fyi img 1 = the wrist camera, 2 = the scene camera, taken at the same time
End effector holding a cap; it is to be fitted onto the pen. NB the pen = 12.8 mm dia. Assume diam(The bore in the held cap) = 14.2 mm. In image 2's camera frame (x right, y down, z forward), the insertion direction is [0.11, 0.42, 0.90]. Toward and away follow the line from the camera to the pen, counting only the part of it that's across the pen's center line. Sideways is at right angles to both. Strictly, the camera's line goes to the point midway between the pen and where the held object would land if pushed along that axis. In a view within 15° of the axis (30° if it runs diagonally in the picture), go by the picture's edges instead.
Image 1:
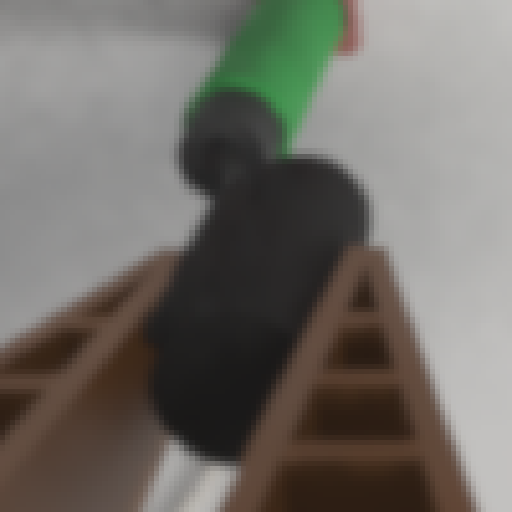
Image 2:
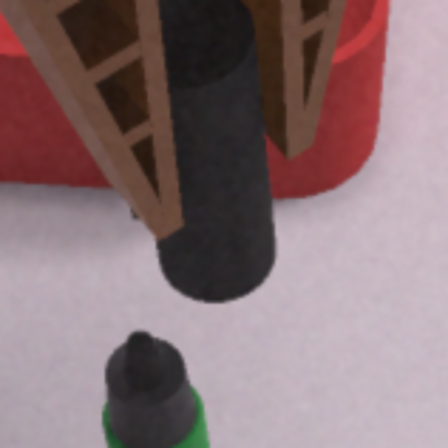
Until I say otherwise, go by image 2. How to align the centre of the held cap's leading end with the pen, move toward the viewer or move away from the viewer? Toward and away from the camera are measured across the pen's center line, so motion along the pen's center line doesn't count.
Toward
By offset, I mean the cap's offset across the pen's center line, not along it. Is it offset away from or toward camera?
Away
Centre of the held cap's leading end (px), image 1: [305, 216]
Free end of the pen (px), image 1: [209, 180]
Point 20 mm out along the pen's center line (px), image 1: [179, 235]
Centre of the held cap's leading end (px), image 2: [217, 253]
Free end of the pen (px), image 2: [139, 341]
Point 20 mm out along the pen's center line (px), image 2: [125, 263]
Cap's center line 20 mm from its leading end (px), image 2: [206, 170]
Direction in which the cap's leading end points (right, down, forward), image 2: [0.11, 0.42, 0.90]
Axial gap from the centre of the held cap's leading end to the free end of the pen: 11 mm
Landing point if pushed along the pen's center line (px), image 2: [223, 298]
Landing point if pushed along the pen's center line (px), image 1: [316, 186]
